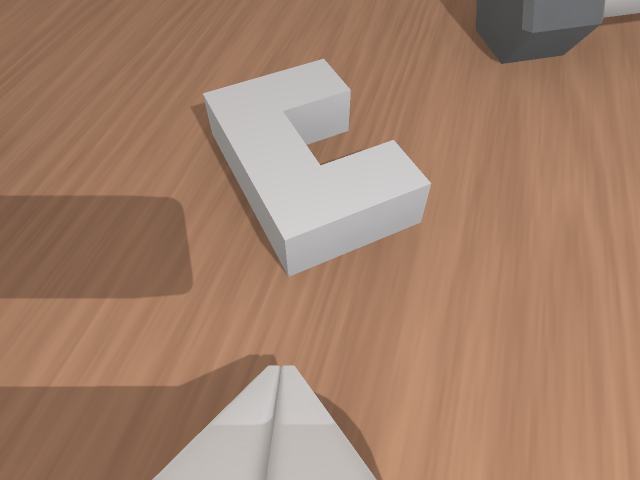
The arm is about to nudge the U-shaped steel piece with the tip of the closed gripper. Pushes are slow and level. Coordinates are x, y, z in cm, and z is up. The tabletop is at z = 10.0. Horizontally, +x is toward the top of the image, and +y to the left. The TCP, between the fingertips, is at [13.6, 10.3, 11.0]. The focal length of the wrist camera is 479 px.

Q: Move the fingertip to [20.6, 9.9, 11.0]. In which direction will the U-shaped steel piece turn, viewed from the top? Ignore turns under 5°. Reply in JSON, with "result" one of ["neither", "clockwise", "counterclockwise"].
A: {"result": "neither"}

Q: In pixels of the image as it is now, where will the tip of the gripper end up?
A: [300, 179]

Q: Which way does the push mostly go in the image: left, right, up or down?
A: up

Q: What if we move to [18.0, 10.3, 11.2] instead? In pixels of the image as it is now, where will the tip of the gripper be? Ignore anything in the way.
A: [288, 235]

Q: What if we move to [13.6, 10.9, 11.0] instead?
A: [257, 377]
